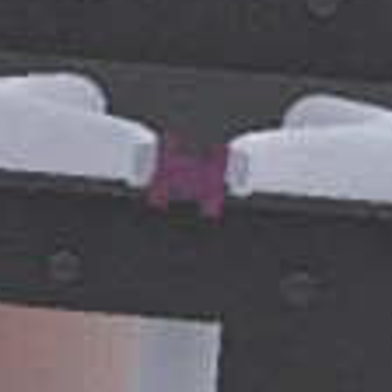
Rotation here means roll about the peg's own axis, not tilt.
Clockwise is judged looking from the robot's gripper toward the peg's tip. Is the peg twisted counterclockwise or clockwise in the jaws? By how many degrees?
6° counterclockwise
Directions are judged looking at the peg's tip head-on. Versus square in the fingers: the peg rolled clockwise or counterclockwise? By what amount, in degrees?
6° clockwise
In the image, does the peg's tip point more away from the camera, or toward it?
toward
